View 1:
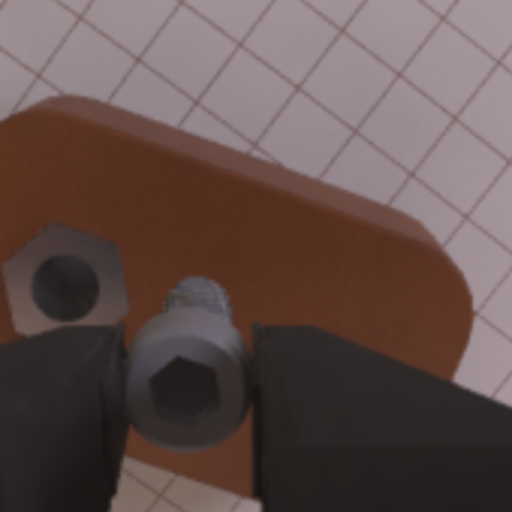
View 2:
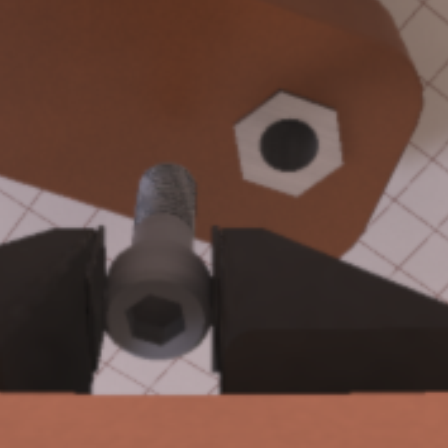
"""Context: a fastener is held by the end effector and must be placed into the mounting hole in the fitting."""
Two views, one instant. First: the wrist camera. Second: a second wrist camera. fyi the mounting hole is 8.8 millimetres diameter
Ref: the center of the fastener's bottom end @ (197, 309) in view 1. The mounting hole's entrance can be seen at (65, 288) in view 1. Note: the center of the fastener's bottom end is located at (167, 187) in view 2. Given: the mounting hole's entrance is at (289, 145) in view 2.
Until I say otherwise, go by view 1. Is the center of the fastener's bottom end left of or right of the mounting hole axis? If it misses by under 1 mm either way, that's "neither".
Right
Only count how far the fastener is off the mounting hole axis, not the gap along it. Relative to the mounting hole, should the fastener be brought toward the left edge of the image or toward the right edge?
It should be brought toward the left edge.
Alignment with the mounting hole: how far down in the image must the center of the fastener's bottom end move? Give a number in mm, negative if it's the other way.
0
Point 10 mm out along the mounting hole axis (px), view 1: (53, 307)
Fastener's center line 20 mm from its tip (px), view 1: (190, 357)
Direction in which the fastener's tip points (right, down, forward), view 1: [-0.01, -0.26, 0.97]
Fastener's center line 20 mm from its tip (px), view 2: (160, 265)
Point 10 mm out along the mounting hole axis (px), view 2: (293, 176)
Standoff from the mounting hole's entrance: 13 mm
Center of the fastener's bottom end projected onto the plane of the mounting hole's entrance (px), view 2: (171, 147)
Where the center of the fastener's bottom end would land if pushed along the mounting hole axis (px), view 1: (201, 285)
